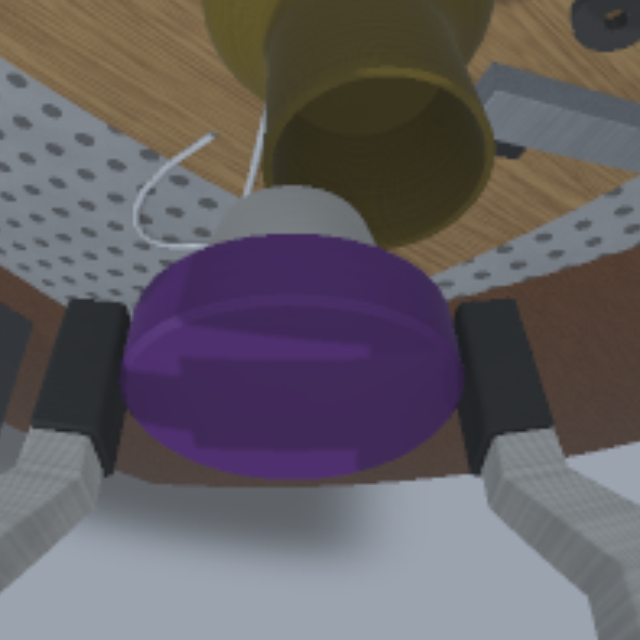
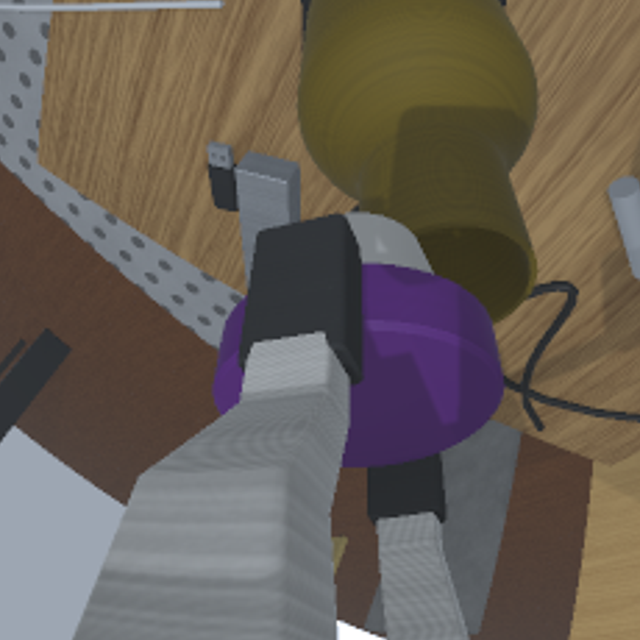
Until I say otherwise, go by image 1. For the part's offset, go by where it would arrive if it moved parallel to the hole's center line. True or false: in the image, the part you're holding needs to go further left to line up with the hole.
False
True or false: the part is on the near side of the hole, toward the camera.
False
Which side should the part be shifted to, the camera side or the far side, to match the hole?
The camera side, 15.0 mm.
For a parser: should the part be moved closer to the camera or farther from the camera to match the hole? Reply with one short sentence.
It should be moved closer to the camera.
